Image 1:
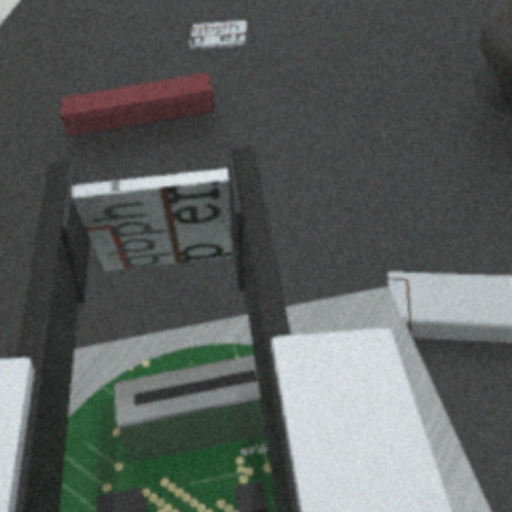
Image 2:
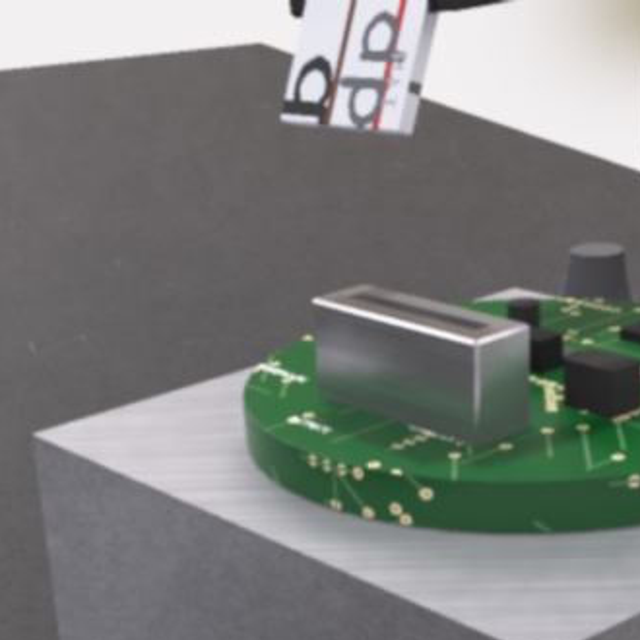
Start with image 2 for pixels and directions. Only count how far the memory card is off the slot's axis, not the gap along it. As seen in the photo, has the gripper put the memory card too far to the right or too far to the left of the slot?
It has put it too far to the left.

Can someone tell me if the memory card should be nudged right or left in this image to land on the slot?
It should be nudged right.

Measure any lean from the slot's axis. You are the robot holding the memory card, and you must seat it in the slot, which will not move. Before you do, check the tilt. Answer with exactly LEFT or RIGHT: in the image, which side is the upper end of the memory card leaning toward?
RIGHT

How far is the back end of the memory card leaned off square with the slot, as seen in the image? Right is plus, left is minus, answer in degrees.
15.4°

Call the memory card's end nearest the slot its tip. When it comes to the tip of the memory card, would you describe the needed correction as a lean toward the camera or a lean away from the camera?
Away

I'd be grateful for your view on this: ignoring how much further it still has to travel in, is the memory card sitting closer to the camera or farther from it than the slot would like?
closer
